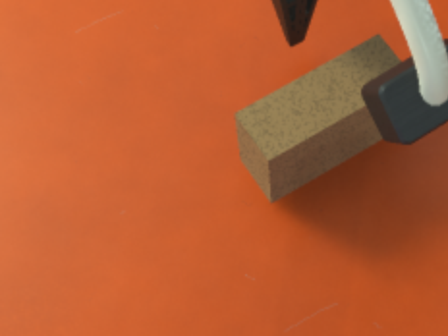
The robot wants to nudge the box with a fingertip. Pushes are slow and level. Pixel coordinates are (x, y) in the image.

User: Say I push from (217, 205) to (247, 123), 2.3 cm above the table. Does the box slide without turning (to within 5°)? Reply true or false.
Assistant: false
